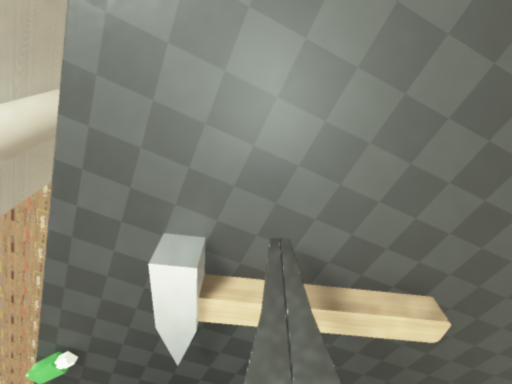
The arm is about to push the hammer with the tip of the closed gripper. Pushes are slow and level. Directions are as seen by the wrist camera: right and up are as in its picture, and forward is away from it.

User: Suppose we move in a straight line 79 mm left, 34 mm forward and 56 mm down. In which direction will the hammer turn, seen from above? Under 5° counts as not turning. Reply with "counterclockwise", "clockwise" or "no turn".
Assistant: counterclockwise

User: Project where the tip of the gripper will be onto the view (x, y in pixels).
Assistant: (167, 309)

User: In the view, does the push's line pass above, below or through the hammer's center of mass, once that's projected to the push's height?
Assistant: Above it

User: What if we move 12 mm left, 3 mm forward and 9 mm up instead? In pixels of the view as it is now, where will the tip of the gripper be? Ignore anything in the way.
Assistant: (259, 224)

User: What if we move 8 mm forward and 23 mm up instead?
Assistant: (278, 201)

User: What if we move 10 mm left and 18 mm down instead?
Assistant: (263, 270)

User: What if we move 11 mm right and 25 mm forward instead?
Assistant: (291, 233)

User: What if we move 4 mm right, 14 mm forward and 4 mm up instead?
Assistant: (284, 229)

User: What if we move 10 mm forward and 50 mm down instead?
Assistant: (278, 317)
